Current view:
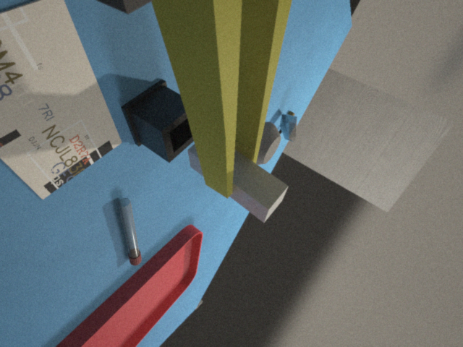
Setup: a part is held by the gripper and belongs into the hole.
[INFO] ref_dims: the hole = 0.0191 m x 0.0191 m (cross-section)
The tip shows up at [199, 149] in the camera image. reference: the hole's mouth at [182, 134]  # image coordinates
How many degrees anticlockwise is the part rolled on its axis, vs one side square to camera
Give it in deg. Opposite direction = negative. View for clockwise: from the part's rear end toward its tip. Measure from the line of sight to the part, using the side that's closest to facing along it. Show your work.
Across its tip, its midline runs from [189, 158] to [209, 140]
Square to the camera, that would run from [190, 161] to [208, 137]
So it's rolled about 26° clockwise
Answer: -26

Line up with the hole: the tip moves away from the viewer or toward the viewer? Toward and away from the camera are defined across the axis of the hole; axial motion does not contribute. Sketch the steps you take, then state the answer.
Tip at [199, 149], hole at [182, 134]
Gap along the axis ≈ 13.2 mm
Pushed straight in, it lands at [184, 139]
Its miss has a component of 4.4 px away from the viewer
Scale that way ≈ 0.82 px/mm
Offset = 4.4 / 0.82 = 5.4 mm
Answer: toward

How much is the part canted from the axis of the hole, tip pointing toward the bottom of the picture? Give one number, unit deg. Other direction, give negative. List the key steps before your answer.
Tip at [199, 149]
50 mm back along its center line: [262, 195]
If it were straight, that would be at [265, 191]
The difference has a component of 4.5 px toward the bottom of the picture
At about 1.73 px/mm, that's 4.5 / 1.73 = 2.6 mm
Its rear end leans asin(2.6 / 50) = 3° that way, so its tip points toward the top of the picture
Answer: -3

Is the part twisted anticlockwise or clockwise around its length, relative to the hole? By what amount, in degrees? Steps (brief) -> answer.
Across its tip, its midline runs from [189, 158] to [209, 140]
Matched to the hole, that would run from [189, 158] to [209, 141]
So it's rolled about 2° anticlockwise
Answer: anticlockwise, 2 degrees

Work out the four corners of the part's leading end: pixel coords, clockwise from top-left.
[187, 149], [208, 131], [209, 149], [190, 166]

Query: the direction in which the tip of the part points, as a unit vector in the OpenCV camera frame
[-0.77, -0.56, 0.31]
